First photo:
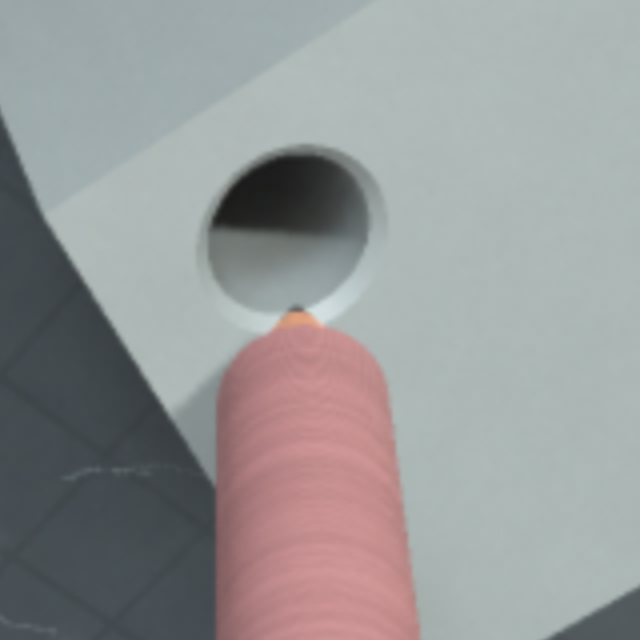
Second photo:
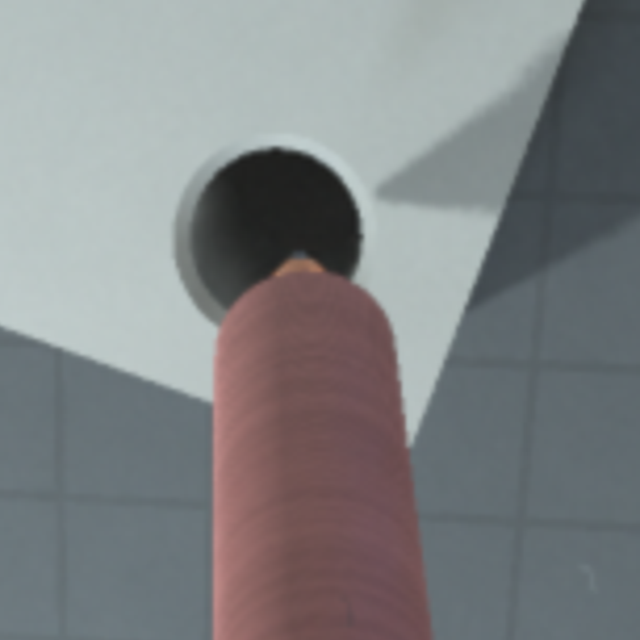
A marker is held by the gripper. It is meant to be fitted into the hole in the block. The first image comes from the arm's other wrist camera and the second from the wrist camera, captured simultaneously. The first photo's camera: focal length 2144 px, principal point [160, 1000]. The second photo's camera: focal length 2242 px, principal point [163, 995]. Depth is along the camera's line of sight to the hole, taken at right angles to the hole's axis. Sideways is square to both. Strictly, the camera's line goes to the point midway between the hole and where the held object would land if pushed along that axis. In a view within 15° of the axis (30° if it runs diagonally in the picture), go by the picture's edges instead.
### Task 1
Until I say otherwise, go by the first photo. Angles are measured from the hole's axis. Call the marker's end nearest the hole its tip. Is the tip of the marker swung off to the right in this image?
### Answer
Yes.
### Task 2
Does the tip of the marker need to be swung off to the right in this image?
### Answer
No.
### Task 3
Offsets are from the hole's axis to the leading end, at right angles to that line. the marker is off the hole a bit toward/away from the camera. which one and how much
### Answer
away, 1.1 mm
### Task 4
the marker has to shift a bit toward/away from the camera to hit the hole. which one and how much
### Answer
toward, 1.1 mm
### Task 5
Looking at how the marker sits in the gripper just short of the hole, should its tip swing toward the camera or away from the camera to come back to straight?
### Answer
Its tip should swing 10° toward the camera.
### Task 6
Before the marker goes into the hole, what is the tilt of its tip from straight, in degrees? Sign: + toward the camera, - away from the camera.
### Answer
-10°
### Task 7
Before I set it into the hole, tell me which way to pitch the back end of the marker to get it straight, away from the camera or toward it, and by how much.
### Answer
Away from the camera by 10°
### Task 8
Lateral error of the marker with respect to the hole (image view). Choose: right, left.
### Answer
Left
